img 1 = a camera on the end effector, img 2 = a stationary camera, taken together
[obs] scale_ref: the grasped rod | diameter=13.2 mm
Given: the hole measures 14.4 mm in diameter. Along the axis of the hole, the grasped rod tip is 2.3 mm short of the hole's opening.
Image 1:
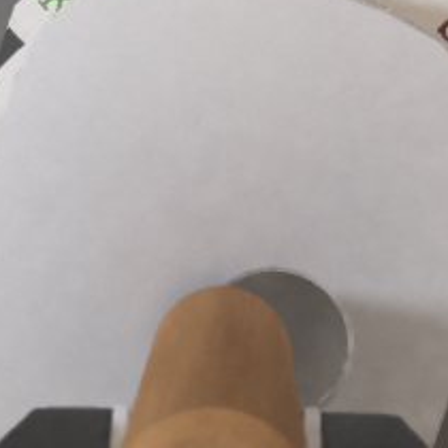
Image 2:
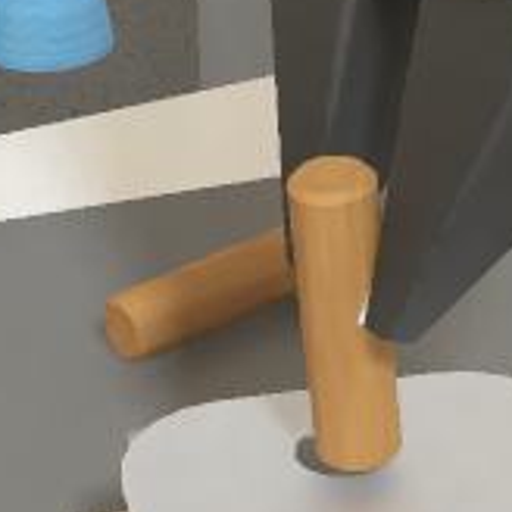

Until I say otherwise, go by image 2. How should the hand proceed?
Tilt the grasped rod's rear end 5° right and 3° away from the camera, pivoting on its tip. Move the grasped rod 2.8 mm left and 4.2 mm away from the camera. Then push it straight in.
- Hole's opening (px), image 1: (274, 346)
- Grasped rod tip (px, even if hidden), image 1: (221, 353)
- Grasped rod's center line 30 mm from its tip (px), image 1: (215, 439)
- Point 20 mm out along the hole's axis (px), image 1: (279, 419)
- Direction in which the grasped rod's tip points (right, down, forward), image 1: [0.00, 0.09, 1.00]
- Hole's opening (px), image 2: (341, 447)
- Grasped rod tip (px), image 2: (359, 450)
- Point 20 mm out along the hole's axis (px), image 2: (340, 336)
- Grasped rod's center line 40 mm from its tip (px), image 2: (336, 227)
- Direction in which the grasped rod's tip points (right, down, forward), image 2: [0.12, 0.88, 0.46]
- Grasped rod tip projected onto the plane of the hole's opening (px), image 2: (359, 463)
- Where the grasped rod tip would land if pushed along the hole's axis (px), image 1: (221, 346)
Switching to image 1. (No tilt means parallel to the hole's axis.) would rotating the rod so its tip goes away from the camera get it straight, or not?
no
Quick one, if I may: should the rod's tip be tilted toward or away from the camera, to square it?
Toward
